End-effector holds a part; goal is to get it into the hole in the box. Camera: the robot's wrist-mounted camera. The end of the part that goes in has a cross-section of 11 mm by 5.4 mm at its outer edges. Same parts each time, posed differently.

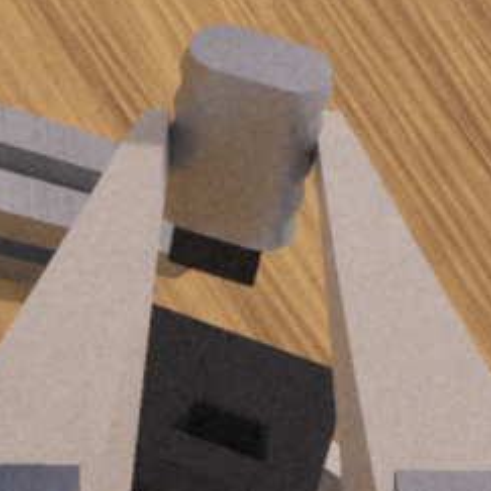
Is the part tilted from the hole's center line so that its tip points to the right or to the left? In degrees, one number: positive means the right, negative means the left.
2.0
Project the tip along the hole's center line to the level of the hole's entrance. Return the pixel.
(175, 406)
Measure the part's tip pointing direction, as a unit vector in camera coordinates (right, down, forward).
[-0.17, 0.82, 0.54]
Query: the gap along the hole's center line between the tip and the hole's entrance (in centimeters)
2.31

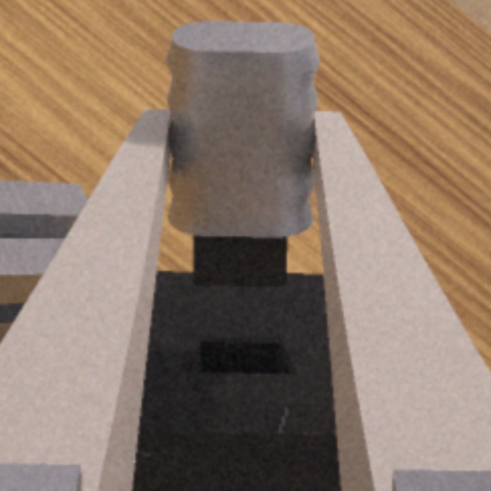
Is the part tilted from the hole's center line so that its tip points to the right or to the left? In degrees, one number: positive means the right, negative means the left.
0.0
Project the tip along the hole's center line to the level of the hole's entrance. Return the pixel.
(238, 354)
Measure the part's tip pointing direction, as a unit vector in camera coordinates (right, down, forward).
[-0.01, 0.94, 0.35]
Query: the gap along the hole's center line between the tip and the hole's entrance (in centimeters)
1.11

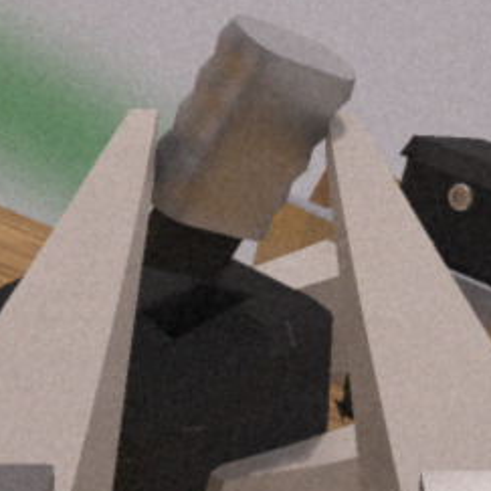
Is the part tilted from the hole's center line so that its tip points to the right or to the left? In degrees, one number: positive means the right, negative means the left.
-27.7
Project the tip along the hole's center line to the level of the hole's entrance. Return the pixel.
(171, 300)
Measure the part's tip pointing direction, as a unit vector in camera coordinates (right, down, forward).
[-0.48, 0.83, 0.28]
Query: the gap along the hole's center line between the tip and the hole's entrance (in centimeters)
0.53

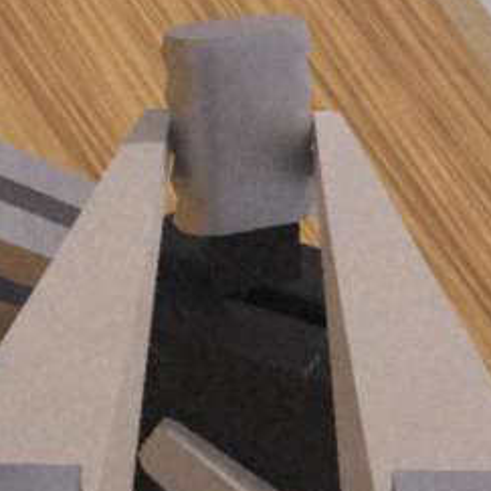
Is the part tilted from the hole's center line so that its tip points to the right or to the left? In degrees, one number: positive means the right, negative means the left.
17.4
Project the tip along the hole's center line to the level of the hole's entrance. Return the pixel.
(247, 291)
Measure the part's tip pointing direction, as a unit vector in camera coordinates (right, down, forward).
[0.06, 0.98, 0.21]
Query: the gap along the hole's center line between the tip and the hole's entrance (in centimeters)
0.16

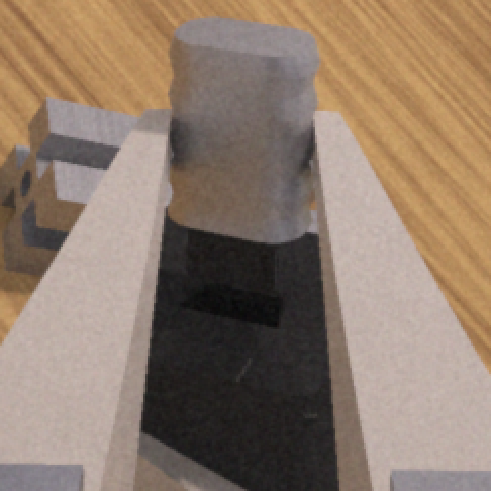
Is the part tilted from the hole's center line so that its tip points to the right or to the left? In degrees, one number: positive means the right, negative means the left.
-0.3
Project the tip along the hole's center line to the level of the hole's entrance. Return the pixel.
(237, 298)
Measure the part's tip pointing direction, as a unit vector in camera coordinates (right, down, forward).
[-0.02, 0.94, 0.35]
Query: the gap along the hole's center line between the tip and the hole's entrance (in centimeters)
0.32

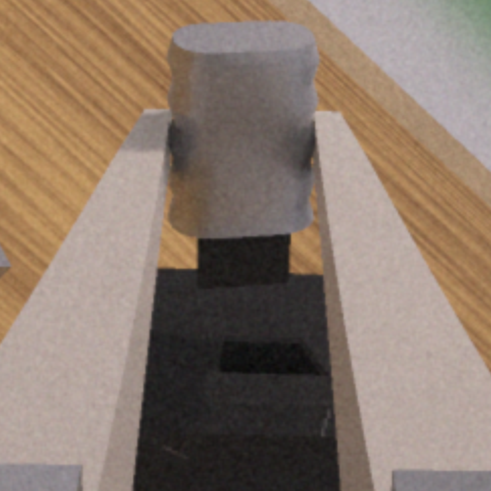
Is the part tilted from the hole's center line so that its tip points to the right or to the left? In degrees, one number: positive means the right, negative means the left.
6.7
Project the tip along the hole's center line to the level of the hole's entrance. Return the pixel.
(230, 340)
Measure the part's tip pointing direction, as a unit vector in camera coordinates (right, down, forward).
[-0.01, 0.94, 0.35]
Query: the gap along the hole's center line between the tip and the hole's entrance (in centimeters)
0.92
